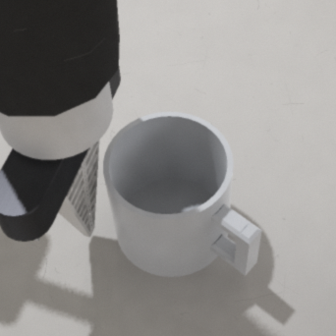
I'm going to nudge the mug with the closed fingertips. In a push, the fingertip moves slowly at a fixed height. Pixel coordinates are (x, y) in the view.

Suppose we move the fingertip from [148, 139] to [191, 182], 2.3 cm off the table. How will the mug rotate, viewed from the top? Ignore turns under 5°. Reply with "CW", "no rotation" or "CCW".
CW
